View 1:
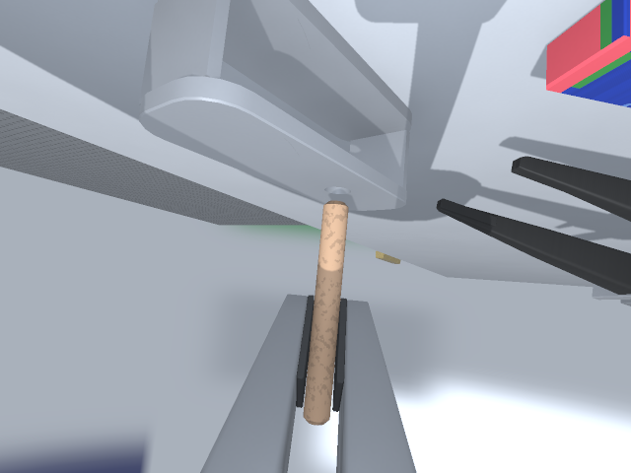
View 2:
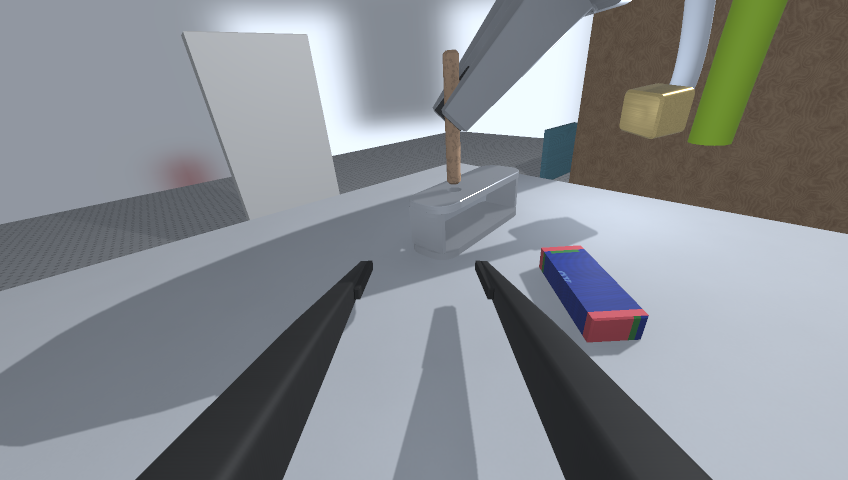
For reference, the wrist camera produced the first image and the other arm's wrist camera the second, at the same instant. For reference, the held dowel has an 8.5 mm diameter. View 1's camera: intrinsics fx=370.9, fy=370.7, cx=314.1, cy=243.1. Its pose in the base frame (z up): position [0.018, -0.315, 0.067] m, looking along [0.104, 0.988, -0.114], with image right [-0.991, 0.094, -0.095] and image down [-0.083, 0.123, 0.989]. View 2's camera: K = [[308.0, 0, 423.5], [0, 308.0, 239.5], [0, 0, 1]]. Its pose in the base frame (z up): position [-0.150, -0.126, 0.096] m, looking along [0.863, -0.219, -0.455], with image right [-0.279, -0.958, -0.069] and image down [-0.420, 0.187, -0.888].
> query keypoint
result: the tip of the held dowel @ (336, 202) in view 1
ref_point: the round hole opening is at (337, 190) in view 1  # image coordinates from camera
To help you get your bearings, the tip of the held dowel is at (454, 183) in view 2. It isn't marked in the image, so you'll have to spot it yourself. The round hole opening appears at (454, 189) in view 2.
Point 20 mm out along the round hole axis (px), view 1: (332, 249)
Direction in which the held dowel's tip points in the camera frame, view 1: [0.10, -0.99, 0.11]
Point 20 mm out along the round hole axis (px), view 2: (453, 157)
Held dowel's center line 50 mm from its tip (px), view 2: (451, 94)
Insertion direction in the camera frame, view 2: [0.07, 0.89, 0.45]
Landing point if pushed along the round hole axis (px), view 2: (454, 189)
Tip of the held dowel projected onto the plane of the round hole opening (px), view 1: (337, 190)

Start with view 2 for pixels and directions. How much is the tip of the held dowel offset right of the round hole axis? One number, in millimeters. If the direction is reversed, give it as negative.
-0.2
